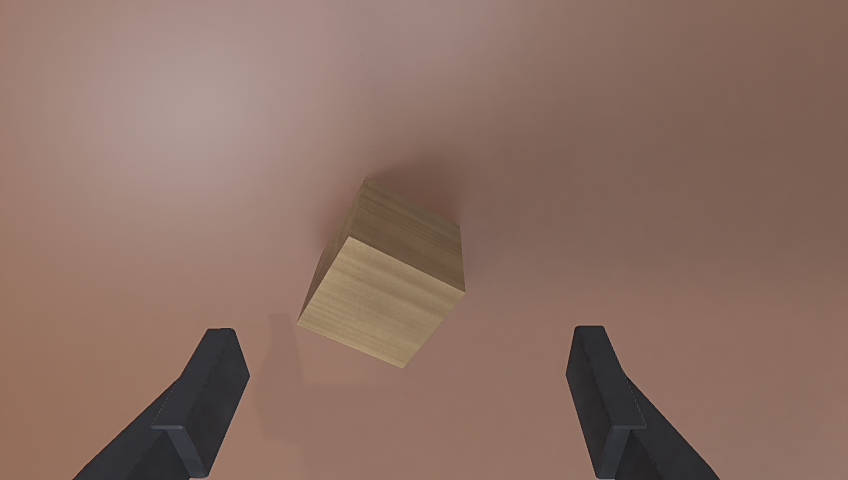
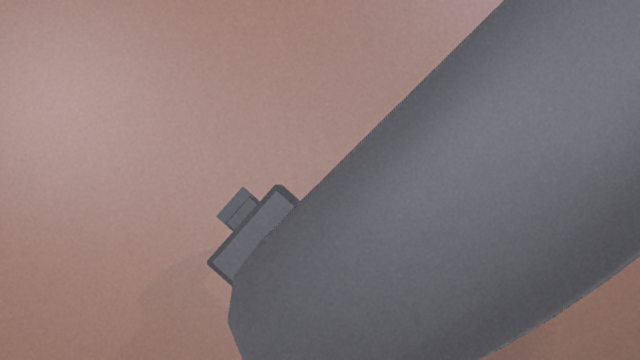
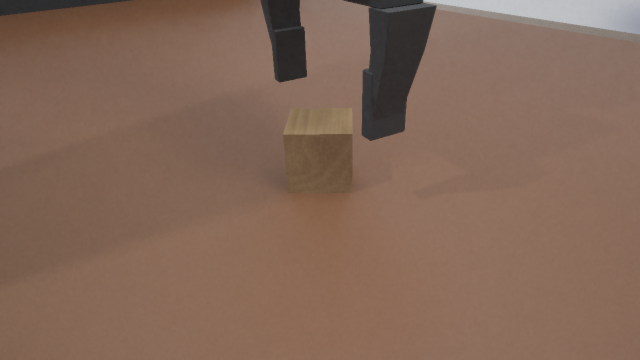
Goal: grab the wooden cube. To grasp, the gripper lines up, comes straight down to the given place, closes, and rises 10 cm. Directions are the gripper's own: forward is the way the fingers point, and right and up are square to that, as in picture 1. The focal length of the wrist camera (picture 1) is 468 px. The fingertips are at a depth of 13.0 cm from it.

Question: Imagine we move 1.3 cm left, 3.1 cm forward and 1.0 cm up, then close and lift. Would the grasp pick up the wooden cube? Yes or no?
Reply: Yes

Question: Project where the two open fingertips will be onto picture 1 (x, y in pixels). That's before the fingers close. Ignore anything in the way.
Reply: (230, 261) and (510, 258)

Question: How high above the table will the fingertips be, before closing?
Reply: 1.0 cm

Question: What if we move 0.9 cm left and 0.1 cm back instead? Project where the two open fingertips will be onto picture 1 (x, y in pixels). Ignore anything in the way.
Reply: (211, 355) and (537, 353)

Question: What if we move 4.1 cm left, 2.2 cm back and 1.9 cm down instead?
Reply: (77, 466) and (419, 467)
